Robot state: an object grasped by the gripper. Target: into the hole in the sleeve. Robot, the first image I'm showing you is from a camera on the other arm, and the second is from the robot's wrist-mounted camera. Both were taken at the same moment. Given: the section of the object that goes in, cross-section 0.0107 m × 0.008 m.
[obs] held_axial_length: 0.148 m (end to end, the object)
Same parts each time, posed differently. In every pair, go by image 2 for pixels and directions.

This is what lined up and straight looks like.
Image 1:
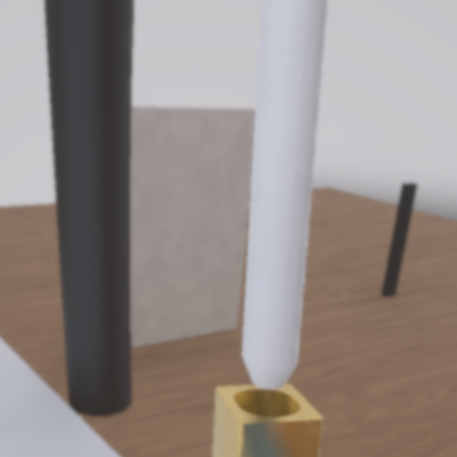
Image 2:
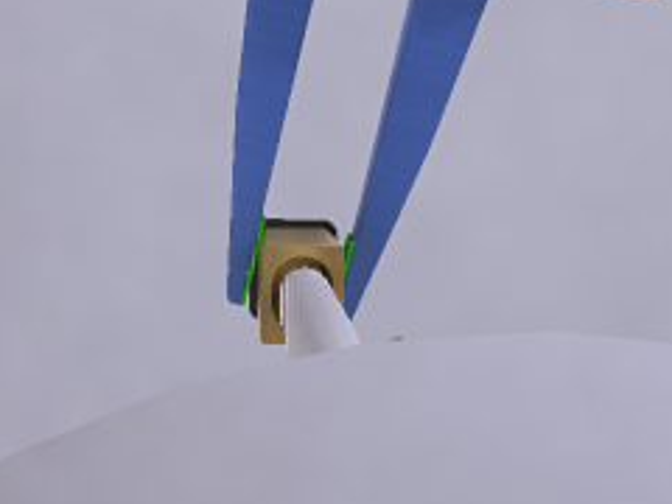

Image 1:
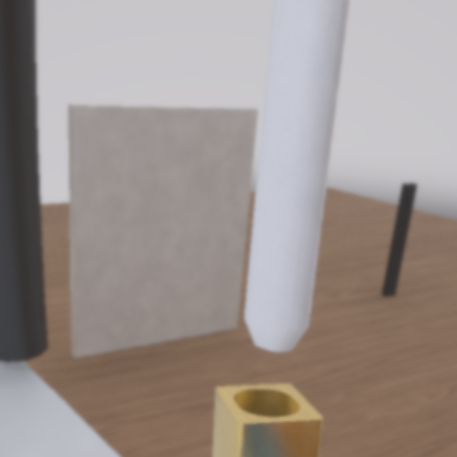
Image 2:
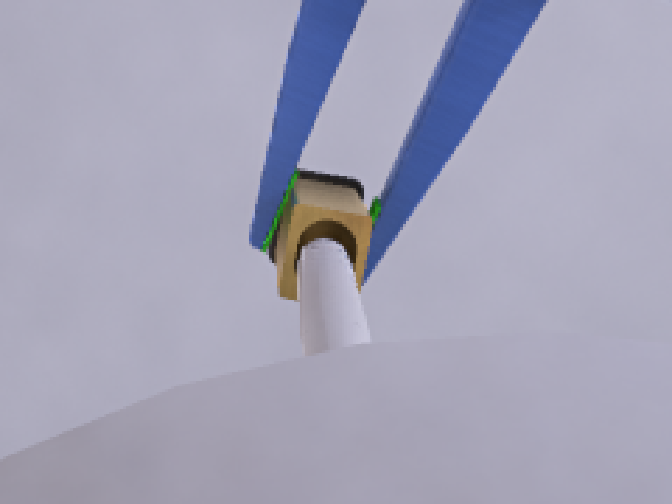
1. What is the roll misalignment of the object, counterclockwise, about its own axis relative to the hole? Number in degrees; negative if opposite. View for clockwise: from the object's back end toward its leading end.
30
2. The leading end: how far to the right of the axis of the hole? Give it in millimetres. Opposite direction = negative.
0
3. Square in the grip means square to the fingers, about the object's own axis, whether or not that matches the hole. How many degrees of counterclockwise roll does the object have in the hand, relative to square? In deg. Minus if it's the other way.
22
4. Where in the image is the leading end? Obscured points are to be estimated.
x=325, y=266
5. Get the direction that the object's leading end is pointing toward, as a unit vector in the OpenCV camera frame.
[0.04, -0.05, 1.00]

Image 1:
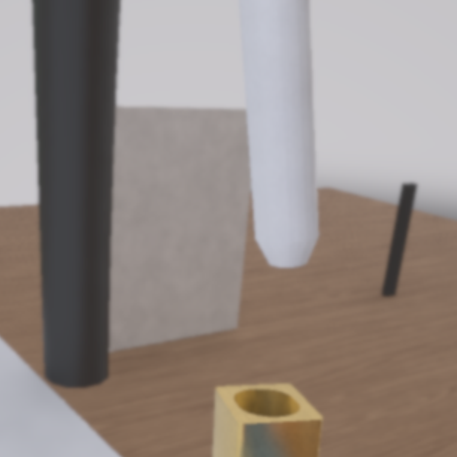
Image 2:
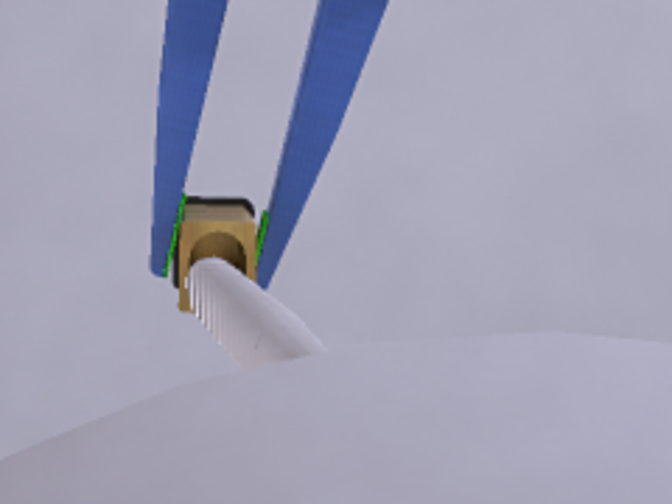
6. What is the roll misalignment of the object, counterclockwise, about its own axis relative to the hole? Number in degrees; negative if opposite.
14
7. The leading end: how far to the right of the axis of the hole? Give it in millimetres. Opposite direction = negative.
-2
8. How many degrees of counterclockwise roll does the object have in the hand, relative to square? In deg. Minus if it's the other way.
14
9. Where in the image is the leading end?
x=209, y=286
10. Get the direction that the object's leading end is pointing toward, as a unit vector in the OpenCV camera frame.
[-0.18, -0.01, 0.98]

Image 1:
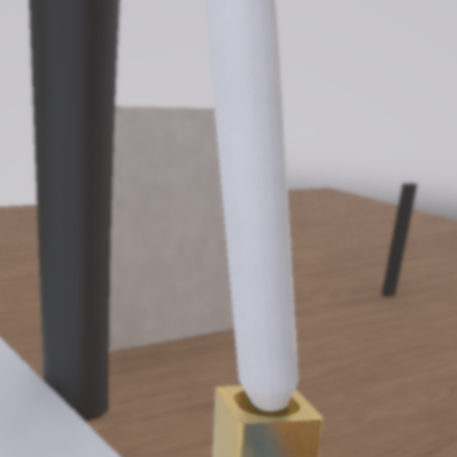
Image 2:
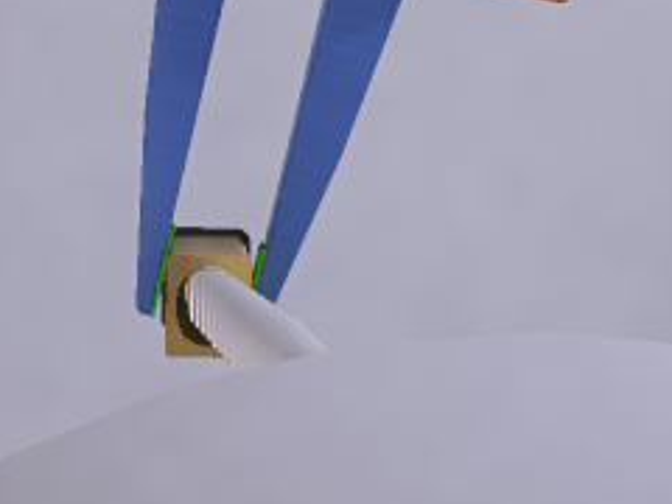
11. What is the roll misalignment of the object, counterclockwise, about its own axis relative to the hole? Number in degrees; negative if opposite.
13
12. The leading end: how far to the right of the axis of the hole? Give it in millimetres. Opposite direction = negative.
0
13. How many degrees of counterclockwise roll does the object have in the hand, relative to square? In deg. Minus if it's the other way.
13
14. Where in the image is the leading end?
x=208, y=296
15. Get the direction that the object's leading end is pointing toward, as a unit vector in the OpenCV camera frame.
[-0.18, 0.01, 0.98]

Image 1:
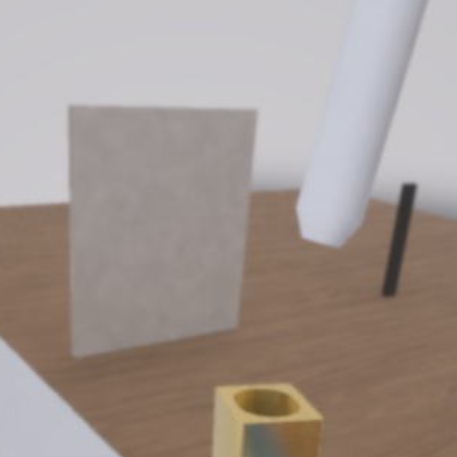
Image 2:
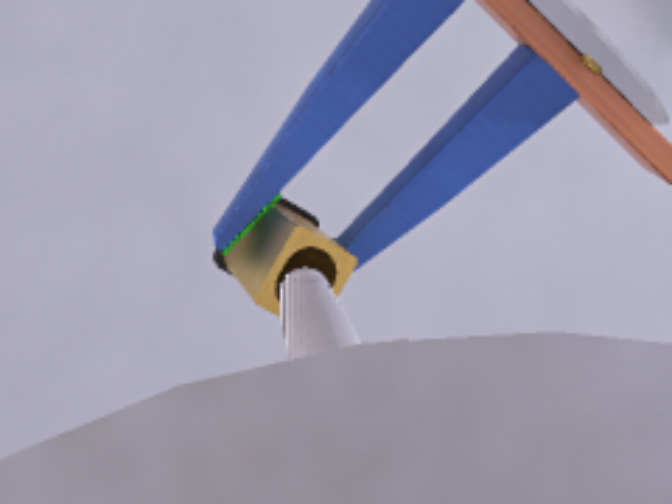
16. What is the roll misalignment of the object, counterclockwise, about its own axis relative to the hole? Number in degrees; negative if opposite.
27
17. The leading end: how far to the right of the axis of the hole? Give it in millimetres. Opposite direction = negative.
-6
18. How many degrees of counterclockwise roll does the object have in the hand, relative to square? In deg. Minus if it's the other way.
-2
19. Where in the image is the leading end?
x=303, y=297
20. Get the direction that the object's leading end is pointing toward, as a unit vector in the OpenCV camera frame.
[0.00, 0.01, 1.00]
